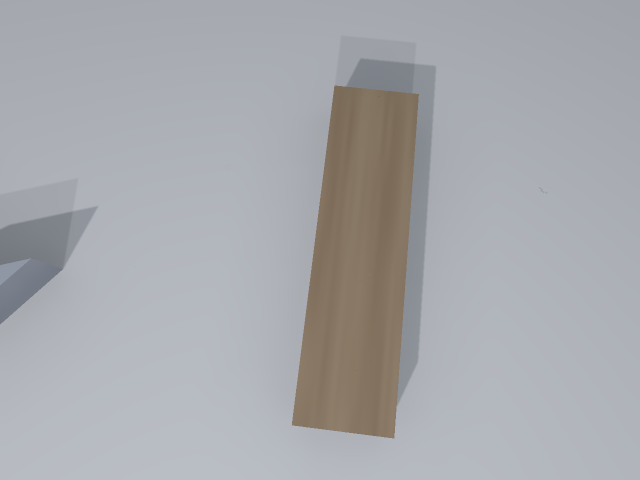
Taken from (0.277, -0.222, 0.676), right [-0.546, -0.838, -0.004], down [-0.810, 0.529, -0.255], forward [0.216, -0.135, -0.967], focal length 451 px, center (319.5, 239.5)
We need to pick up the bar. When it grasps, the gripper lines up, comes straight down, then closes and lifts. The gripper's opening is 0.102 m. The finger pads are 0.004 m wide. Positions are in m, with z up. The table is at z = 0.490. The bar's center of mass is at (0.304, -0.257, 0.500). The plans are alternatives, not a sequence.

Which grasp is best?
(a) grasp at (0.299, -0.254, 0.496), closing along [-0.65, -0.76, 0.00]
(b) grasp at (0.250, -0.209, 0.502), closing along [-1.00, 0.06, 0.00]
(a)

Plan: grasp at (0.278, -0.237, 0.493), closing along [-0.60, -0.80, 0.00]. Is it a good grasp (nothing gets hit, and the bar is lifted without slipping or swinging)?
Yes

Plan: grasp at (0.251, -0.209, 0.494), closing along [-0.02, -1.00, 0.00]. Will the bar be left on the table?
Yes

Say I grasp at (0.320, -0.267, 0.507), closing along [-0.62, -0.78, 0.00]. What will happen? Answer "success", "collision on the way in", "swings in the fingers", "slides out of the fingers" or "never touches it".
success

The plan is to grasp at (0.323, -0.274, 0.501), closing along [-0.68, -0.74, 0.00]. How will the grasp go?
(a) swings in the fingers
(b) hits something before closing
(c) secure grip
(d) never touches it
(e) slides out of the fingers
c

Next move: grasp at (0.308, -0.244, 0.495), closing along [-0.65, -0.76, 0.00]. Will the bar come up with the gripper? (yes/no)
yes

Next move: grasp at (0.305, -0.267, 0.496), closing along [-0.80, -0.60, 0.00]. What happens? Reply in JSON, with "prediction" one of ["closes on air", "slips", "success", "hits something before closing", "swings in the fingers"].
{"prediction": "success"}
